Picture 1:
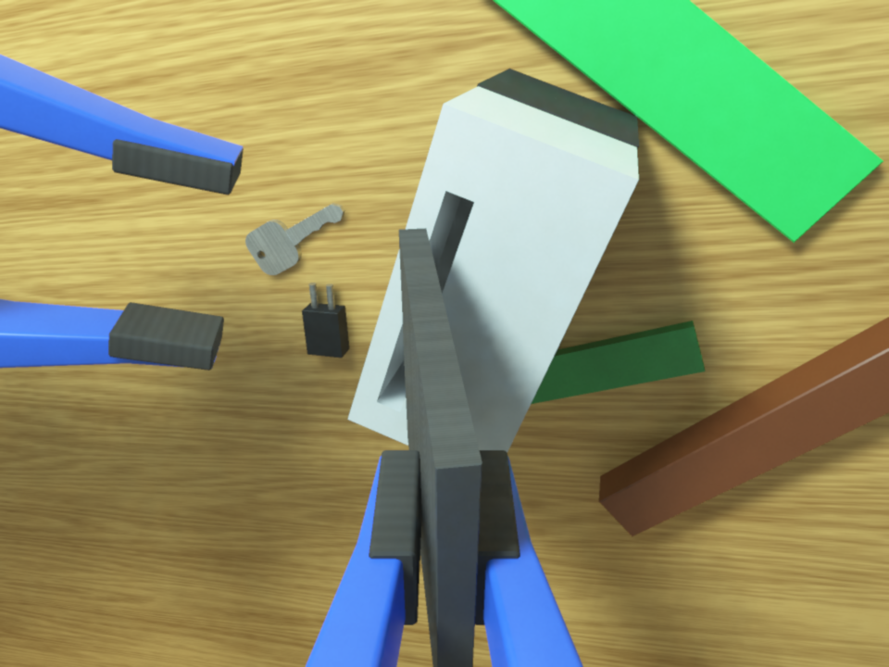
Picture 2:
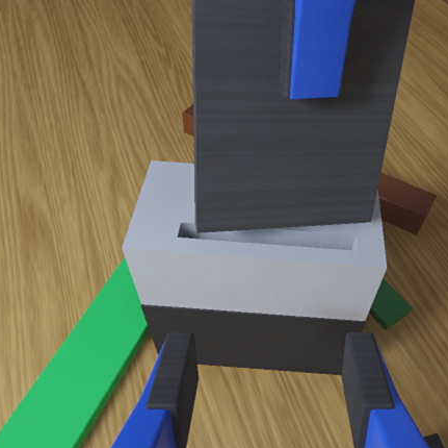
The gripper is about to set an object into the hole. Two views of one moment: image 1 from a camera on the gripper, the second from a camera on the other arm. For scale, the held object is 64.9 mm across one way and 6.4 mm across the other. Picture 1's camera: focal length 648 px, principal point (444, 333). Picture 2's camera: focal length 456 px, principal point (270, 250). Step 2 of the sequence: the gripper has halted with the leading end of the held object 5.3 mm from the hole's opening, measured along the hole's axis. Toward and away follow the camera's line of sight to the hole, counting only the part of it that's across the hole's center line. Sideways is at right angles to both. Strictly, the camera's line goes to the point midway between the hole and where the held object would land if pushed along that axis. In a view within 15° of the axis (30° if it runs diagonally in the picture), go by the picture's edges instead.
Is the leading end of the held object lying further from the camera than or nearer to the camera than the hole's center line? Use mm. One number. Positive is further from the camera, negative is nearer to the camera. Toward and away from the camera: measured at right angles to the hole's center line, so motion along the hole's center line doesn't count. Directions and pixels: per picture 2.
2
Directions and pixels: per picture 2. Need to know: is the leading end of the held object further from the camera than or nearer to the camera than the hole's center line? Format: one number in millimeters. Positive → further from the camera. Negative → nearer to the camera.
2
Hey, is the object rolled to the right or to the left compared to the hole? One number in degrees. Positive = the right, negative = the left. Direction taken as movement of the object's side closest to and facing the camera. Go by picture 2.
18
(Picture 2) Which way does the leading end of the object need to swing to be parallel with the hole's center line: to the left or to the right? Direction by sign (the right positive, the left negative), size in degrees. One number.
0
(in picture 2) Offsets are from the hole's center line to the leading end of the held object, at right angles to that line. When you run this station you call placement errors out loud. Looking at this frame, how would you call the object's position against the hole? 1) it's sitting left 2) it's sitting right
2
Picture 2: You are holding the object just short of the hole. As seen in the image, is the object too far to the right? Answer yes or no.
Yes
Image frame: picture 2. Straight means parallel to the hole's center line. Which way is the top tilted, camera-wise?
Away from the camera.
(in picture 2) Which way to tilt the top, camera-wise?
Toward the camera.
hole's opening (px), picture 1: (420, 311)
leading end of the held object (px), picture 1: (415, 343)
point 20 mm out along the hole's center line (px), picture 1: (397, 345)
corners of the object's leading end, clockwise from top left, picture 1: (398, 229), (426, 227), (429, 434), (407, 436)
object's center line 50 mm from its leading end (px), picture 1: (437, 486)
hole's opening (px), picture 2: (267, 236)
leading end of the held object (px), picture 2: (286, 223)
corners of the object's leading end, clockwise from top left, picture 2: (194, 225), (363, 215), (371, 222), (197, 233)
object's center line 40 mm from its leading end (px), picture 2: (296, 111)
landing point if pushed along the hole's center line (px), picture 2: (285, 233)
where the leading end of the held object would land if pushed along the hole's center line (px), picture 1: (421, 334)
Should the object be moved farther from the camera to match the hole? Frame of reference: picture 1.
No
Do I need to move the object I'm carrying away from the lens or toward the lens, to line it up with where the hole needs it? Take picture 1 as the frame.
I need to move it toward the lens.
